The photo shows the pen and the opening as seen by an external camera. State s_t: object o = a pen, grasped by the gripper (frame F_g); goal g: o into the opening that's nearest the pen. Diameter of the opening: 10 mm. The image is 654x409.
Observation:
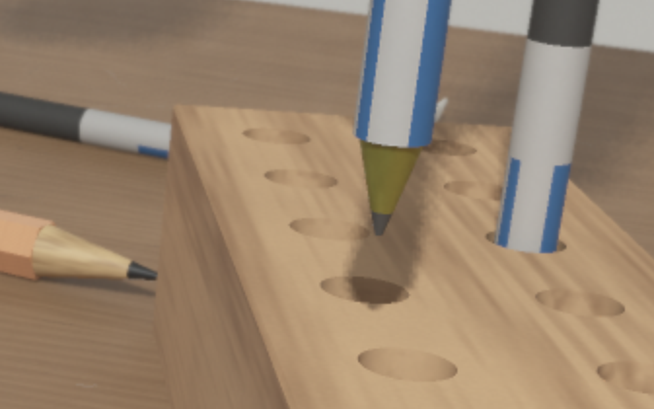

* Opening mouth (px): (407, 364)
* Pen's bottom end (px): (378, 234)
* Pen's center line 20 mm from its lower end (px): (406, 32)
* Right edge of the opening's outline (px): (457, 370)
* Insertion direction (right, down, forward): [-0.08, 0.92, 0.39]
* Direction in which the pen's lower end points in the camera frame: [-0.08, 0.92, 0.39]
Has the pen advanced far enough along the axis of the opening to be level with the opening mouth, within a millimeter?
No
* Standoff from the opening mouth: 1.20 cm
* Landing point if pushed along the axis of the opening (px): (363, 348)
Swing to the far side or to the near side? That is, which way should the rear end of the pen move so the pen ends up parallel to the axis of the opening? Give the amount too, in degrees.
0°
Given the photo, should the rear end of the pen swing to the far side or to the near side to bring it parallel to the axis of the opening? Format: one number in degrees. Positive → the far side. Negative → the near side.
0
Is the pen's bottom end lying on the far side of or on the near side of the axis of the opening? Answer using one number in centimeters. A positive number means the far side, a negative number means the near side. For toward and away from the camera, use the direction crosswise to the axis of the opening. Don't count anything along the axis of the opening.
+0.33
